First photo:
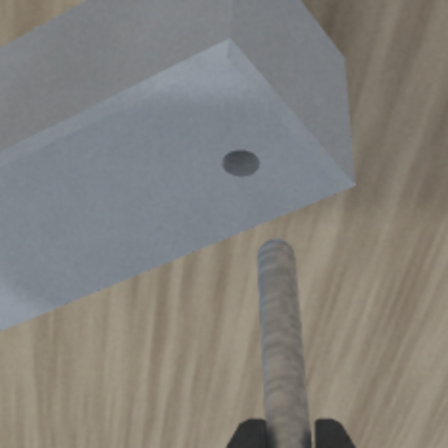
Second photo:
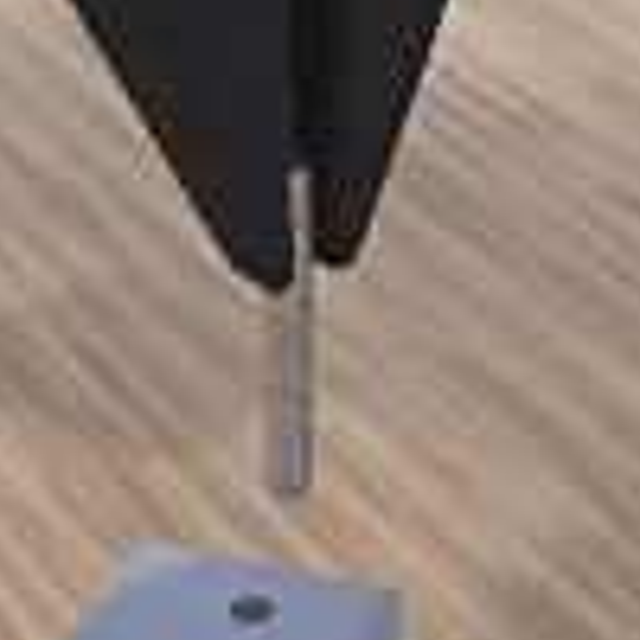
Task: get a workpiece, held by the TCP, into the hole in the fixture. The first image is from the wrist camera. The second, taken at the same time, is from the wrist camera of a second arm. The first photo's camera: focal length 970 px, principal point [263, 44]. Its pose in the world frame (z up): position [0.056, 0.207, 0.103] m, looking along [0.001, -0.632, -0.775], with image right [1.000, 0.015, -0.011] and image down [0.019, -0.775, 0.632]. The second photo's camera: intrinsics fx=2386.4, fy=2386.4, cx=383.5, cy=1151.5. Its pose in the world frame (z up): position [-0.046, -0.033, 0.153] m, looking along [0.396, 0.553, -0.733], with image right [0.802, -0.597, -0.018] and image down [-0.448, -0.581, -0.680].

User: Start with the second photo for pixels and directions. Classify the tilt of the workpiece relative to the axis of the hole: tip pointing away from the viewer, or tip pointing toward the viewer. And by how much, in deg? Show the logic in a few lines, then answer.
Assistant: Tip at [288, 500]
10 mm back along its center line: [288, 396]
If it were straight, that would be at [283, 398]
The difference has a component of 2.0 px away from the viewer
At about 5.97 px/mm, that's 2.0 / 5.97 = 0.3 mm
Its tail end leans asin(0.3 / 10) = 2° that way, so its tip points toward the viewer
Final answer: Toward, 2°
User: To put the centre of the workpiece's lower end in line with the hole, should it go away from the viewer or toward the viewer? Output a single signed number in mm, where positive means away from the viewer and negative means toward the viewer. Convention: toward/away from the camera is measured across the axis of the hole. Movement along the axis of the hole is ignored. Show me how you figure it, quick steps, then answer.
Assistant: The second photo: tip at [288, 500], hole at [251, 610]
The first photo: tip at [275, 243], hole at [241, 163]
Let g be the gap along the axis, d the offset away from the second photo's camera, and s the offset to the right in the second photo
s ≈ 4.0 mm
In the second photo it looks 9.4 mm out along the axis: 0.83 g + 0.56 d - 0.01 s = 9.4
In the first photo it looks 8.4 mm out along the axis: 0.72 g - 0.59 d + 0.36 s = 8.4
Solving: g = 10.6 mm, d = 1.1 mm
Final answer: -1.1
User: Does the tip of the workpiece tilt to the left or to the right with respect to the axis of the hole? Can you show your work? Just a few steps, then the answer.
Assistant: Tip at [288, 500]
10 mm back along its center line: [288, 396]
If it were straight, that would be at [283, 398]
The difference has a component of 5.2 px to the right
At about 11.54 px/mm, that's 5.2 / 11.54 = 0.5 mm
Its tail end leans asin(0.5 / 10) = 3° that way, so its tip points to the left
Final answer: Left
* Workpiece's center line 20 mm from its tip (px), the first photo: [286, 414]
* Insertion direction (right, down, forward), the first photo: [0.01, -0.63, 0.77]
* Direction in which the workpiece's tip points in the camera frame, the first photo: [-0.04, -0.63, 0.78]
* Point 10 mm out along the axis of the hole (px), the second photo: [245, 515]
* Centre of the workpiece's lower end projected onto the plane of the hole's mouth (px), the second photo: [294, 600]
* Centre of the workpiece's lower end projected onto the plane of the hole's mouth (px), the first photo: [275, 171]
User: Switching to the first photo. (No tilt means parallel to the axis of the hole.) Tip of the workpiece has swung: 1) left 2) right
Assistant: 1
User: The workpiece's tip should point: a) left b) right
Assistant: b
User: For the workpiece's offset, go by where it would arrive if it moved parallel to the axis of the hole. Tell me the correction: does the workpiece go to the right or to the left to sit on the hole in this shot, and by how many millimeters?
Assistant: To the left, 4.0 millimeters
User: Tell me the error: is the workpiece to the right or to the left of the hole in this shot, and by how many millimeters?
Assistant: To the right, 4.0 millimeters
